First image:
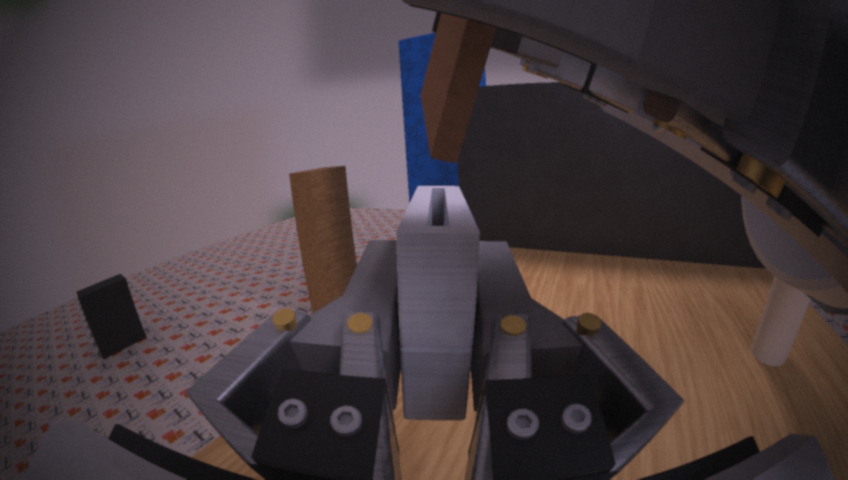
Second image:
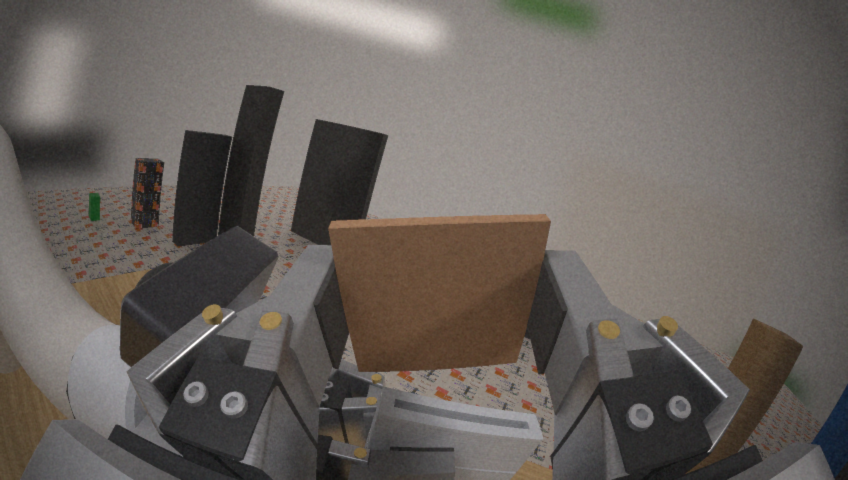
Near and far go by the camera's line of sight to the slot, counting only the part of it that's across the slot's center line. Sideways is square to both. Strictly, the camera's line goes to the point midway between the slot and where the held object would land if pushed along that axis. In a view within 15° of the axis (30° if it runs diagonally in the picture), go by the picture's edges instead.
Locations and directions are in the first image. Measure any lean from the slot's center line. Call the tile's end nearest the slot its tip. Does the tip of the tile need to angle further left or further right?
Further right
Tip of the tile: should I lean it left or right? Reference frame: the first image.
Right.
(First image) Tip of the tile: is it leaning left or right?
Left.
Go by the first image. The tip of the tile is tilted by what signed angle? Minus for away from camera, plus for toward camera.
-17°
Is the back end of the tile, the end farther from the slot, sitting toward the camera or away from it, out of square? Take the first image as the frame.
Toward the camera
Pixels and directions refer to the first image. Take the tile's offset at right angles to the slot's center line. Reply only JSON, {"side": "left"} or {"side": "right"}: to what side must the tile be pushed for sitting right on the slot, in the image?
{"side": "right"}
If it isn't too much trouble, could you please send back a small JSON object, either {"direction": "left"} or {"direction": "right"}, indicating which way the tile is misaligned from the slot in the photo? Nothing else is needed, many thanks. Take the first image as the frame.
{"direction": "left"}
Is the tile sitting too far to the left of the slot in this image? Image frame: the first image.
Yes
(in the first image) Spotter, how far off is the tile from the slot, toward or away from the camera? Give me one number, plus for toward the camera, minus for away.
+16.2 mm
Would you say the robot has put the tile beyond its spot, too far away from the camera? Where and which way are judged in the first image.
No
